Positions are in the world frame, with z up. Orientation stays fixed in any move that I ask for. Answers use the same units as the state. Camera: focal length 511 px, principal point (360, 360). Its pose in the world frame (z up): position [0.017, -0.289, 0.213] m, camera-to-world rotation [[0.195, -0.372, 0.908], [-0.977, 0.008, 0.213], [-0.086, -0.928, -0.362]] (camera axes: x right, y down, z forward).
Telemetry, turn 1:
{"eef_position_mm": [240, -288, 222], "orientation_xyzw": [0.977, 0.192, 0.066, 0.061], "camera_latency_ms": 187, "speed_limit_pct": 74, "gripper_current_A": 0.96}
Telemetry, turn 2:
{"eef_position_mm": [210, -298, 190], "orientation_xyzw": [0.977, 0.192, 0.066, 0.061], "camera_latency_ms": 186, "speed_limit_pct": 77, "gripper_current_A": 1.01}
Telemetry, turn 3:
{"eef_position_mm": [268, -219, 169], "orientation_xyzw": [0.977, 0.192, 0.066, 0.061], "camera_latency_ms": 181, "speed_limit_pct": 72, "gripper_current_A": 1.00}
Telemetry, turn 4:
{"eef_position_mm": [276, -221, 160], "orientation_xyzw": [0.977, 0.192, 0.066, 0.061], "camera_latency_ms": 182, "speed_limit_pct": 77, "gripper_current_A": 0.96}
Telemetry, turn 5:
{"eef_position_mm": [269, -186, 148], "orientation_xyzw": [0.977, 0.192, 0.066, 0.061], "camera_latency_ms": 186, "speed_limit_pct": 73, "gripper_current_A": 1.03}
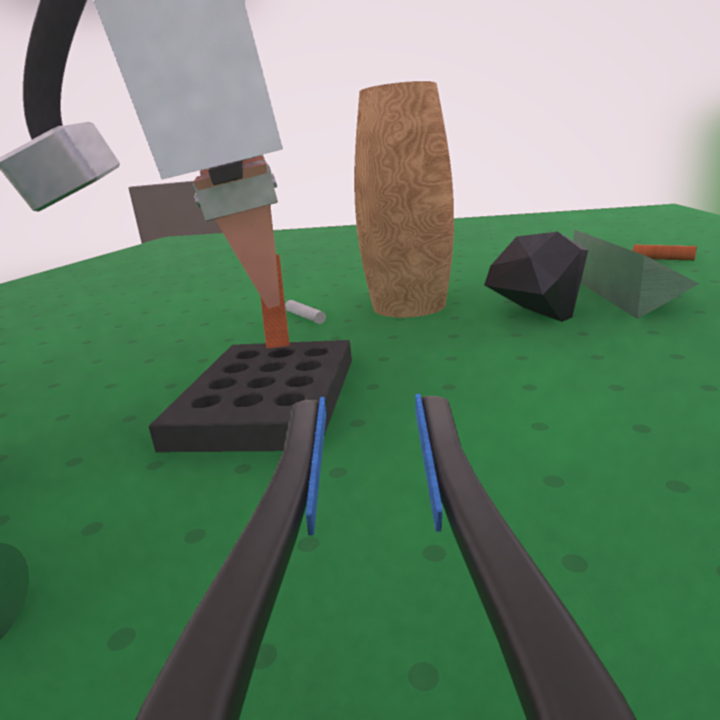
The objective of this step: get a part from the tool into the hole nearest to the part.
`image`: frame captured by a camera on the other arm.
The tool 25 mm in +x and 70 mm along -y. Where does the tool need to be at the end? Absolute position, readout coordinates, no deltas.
[294, -256, 148]
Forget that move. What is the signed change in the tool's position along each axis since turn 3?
[1, 33, -21]
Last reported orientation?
[0.977, 0.192, 0.066, 0.061]
